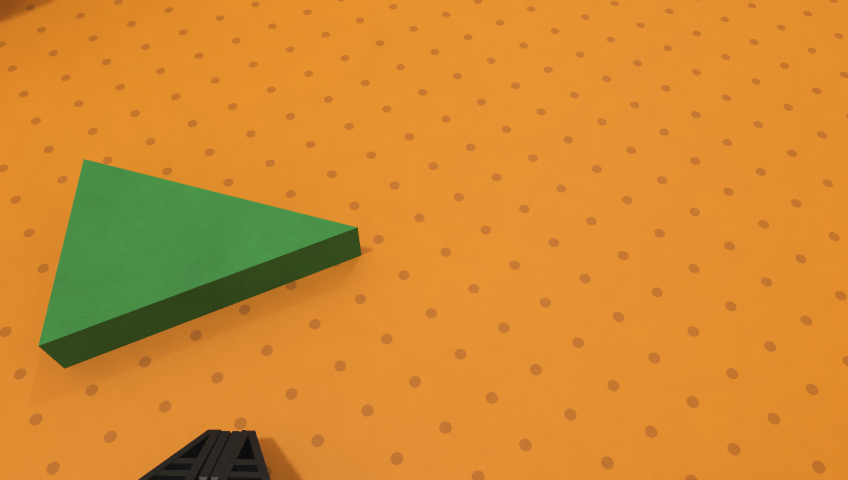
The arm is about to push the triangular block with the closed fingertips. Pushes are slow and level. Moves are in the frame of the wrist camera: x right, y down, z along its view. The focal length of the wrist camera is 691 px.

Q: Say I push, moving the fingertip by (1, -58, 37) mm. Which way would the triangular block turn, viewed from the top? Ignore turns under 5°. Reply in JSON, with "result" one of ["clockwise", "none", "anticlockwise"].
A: {"result": "anticlockwise"}
